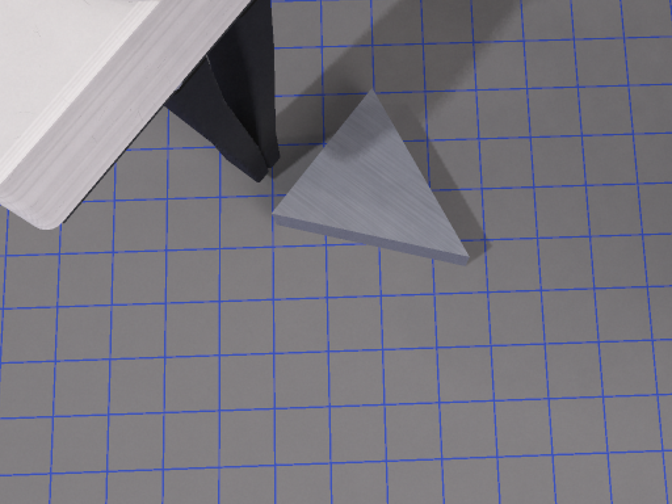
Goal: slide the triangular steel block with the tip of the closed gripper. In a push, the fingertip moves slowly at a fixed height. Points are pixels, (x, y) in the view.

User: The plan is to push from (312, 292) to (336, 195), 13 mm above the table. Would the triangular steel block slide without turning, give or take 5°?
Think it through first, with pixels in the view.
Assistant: In the view, it goes mostly up.
The center of mass is at (371, 191).
The push's line passes left of the center of mass.
Pushing up, left of the center of mass, turns it clockwise.
Answer: No
